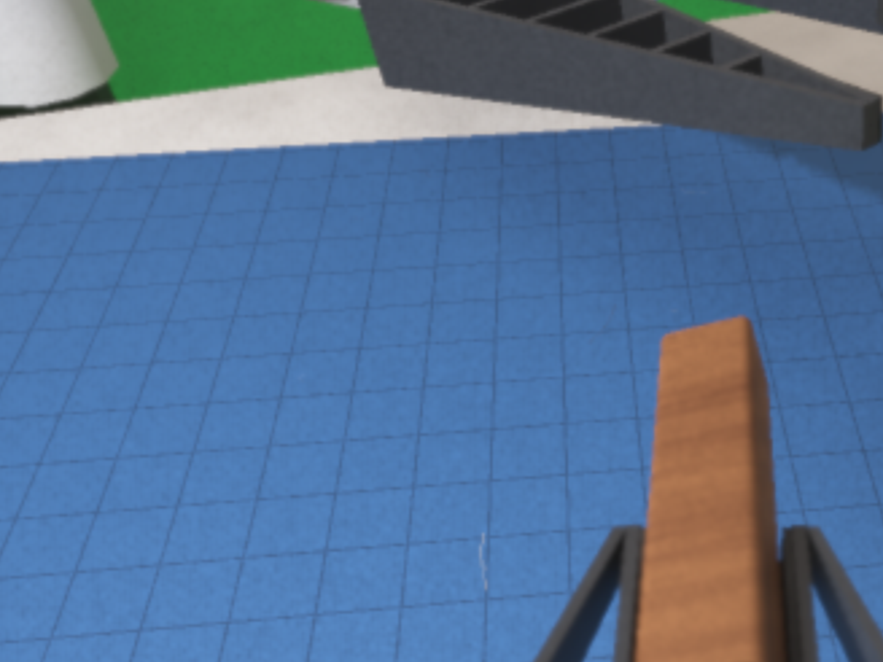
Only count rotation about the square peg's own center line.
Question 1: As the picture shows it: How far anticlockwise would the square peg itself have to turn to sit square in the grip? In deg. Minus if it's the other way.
-15

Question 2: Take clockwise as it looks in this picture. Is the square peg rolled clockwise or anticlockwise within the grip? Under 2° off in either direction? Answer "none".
Anticlockwise

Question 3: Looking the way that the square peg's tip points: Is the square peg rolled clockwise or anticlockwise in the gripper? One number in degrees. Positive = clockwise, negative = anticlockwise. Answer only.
-15
